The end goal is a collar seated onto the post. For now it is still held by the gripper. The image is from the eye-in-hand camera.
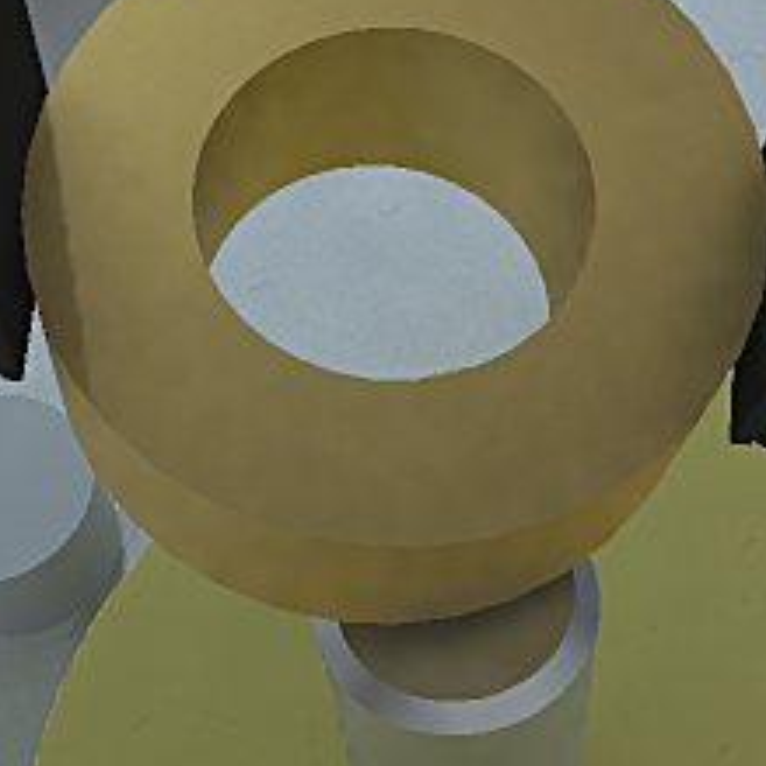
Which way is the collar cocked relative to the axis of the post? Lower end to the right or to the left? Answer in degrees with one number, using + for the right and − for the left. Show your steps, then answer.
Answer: Lower end at (374, 317)
10 mm back along its center line: (384, 251)
If it were straight, that would be at (364, 237)
The difference has a component of 19.0 px to the right
At about 13.23 px/mm, that's 19.0 / 13.23 = 1.4 mm
Its top leans asin(1.4 / 10) = 8° that way, so its lower end points to the left
Final answer: -8
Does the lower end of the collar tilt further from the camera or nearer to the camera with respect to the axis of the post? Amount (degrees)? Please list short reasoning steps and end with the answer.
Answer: If it were straight, the collar would be seen about 37° from end-on
It's seen about 30° from end-on
Its top leans 37 - 30 = 7° nearer to the camera, so its lower end points further from the camera
Final answer: Further, 7°
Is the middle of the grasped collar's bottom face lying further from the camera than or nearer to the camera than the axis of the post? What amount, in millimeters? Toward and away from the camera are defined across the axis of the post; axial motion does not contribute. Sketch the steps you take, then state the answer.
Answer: Lower end at (374, 317), post at (453, 592)
Gap along the axis ≈ 6.8 mm
Pushed straight on, it lands at (380, 365)
Its miss has a component of 233.6 px further from the camera
Scale that way ≈ 10.34 px/mm
Offset = 233.6 / 10.34 = 22.6 mm
Final answer: Further, 22.6 mm
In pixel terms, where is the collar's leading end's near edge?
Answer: (396, 624)
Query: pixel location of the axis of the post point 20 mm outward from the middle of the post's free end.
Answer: (445, 460)
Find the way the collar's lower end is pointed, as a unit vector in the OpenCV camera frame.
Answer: [0.03, 0.27, 0.96]
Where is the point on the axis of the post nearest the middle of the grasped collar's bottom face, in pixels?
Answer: (450, 552)
